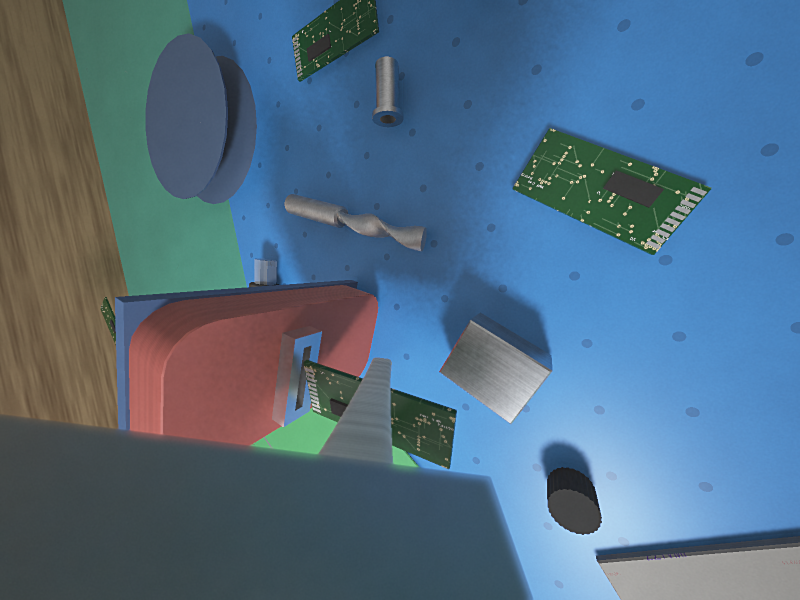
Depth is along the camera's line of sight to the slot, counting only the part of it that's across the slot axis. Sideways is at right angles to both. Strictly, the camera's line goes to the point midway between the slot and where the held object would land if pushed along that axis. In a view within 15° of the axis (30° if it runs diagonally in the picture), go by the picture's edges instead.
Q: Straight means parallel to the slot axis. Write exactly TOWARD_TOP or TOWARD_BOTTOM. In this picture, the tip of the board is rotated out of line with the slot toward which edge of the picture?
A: TOWARD_BOTTOM
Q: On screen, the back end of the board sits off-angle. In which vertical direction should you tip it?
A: Down
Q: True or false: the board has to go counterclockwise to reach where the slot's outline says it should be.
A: False.
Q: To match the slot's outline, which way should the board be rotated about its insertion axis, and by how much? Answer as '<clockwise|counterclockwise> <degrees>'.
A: clockwise 17
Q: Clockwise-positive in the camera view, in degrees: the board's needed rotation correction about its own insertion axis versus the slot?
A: 17°
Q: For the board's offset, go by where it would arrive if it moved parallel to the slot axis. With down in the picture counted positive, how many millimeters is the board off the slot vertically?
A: 1 mm
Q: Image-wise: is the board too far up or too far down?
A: Too far down
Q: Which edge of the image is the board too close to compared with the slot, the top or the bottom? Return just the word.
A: bottom
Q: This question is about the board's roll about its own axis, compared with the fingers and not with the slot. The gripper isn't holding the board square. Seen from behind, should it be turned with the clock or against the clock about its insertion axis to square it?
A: It should be turned with the clock.
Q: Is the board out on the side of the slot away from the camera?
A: Yes
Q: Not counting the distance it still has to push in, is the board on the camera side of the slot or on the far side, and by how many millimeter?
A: On the far side, 2 mm.
